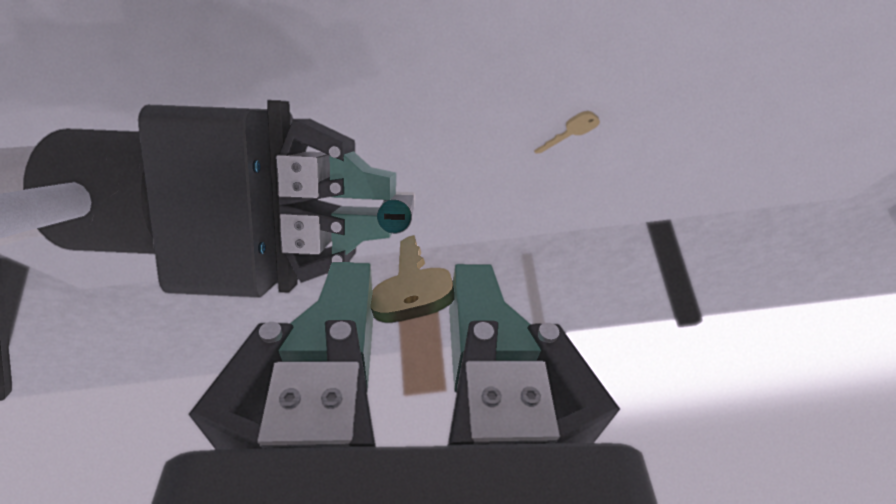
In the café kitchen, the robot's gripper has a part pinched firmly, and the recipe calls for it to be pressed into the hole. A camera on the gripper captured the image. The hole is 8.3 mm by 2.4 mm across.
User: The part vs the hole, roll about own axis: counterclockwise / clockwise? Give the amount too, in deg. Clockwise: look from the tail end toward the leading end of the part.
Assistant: counterclockwise, 15°
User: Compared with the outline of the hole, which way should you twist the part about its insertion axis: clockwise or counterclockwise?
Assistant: Twist it clockwise.
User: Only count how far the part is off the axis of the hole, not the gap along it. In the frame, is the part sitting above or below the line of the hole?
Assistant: Below
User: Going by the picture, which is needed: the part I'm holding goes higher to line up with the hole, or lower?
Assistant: higher
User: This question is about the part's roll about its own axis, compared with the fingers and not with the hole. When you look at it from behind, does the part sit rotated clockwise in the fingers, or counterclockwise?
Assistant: counterclockwise
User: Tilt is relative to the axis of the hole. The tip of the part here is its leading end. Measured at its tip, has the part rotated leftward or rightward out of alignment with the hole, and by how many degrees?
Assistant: Leftward, 3°
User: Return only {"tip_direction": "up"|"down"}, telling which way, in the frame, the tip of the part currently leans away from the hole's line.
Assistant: {"tip_direction": "up"}
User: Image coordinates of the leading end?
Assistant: (412, 238)
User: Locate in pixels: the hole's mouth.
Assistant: (394, 216)
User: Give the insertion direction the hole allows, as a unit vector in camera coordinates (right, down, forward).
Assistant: [-0.03, -0.27, 0.96]
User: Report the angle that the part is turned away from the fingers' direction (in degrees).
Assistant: 27°
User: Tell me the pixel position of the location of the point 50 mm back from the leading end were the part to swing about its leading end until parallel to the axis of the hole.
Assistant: (403, 286)
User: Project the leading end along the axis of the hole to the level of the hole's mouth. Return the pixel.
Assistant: (414, 223)
